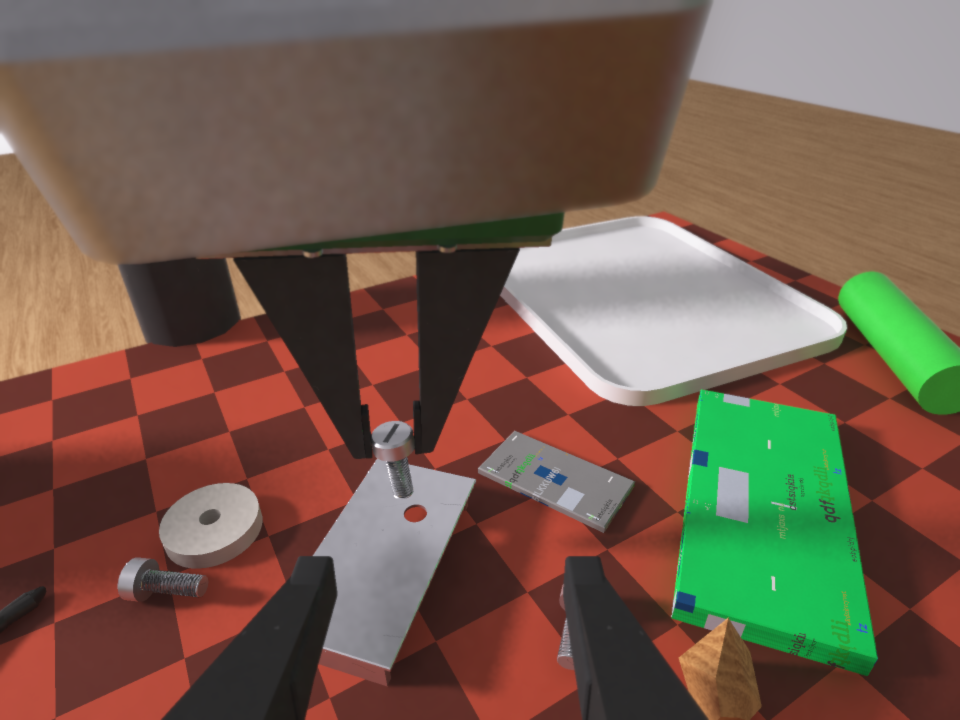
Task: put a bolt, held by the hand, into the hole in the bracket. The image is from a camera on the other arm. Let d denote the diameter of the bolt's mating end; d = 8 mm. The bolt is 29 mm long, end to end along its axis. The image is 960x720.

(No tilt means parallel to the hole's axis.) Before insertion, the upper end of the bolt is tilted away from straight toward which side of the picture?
Left
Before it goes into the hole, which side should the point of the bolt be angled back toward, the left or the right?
It should be angled back toward the left.
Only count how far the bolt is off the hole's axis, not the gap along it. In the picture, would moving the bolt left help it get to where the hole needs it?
No
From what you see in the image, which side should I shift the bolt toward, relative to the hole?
The right
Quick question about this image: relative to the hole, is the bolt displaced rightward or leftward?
It's displaced leftward.
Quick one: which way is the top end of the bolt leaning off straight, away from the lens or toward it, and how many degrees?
Away from the lens, 1.8°
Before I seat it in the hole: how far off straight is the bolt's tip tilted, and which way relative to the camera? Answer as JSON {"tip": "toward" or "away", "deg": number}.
{"tip": "toward", "deg": 1.8}
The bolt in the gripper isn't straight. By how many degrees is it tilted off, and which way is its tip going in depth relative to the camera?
1.8°, tip toward the camera
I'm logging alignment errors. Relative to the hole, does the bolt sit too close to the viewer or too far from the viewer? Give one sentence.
It sits too close to the viewer.
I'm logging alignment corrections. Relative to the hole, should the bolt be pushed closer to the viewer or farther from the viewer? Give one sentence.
It should be pushed farther from the viewer.
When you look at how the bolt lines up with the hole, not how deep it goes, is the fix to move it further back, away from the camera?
Yes
